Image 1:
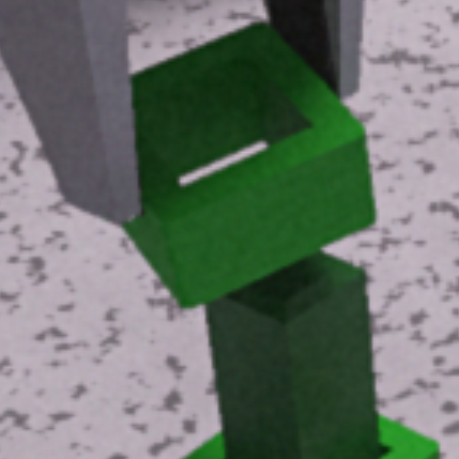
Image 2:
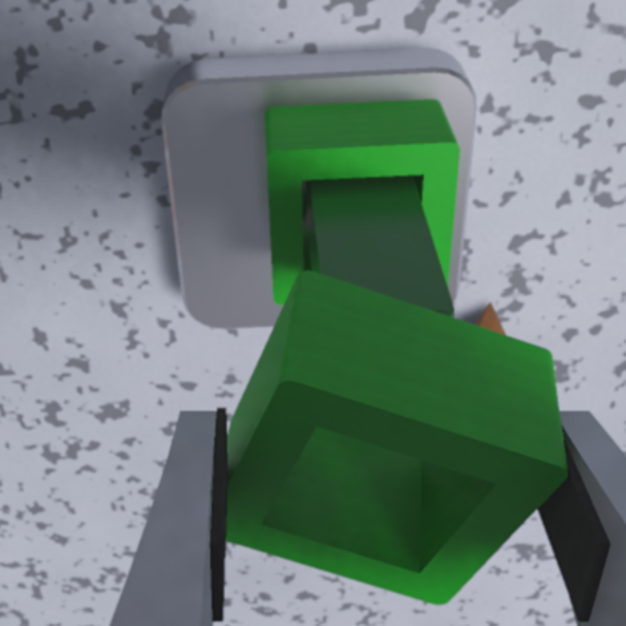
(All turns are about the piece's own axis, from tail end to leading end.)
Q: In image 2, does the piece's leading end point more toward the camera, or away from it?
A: Away
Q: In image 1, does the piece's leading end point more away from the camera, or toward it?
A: Away
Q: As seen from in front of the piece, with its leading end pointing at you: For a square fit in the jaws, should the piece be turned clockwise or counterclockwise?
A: Clockwise
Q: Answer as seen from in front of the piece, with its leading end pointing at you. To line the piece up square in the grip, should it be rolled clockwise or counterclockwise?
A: Clockwise
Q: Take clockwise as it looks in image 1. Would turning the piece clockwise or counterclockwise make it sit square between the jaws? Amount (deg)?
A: 17 degrees counterclockwise
